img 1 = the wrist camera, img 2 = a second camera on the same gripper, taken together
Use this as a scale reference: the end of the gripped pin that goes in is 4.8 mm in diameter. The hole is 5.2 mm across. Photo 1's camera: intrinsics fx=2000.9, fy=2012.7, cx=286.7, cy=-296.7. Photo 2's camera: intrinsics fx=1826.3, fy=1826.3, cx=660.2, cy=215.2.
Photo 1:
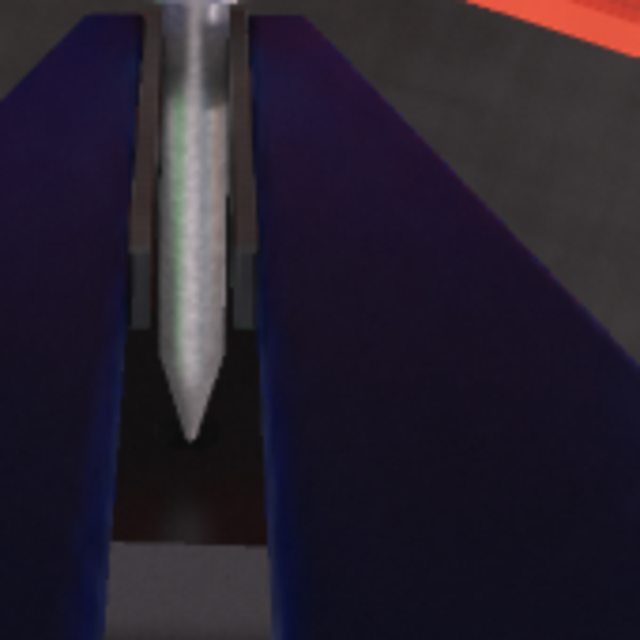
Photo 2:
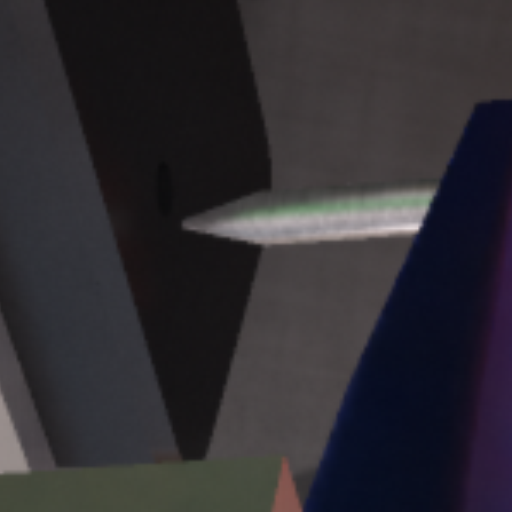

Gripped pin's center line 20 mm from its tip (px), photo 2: (405, 207)
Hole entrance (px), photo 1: (188, 431)
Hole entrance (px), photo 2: (164, 189)
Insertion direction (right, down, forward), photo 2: [-1.00, 0.04, 0.03]
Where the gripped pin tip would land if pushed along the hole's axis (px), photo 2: (152, 225)
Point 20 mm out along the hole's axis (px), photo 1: (202, 192)
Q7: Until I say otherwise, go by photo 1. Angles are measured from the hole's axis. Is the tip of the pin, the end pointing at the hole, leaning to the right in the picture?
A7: Yes
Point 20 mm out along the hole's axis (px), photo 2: (382, 180)
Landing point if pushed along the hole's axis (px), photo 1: (188, 471)
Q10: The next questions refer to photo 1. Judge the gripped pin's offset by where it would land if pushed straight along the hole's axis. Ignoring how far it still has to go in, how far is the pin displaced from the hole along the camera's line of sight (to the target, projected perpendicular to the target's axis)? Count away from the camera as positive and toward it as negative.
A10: -5 mm
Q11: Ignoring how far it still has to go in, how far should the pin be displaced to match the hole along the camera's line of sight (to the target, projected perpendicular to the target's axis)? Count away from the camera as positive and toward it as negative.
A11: +5 mm
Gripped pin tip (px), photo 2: (183, 224)
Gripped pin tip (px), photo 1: (190, 437)
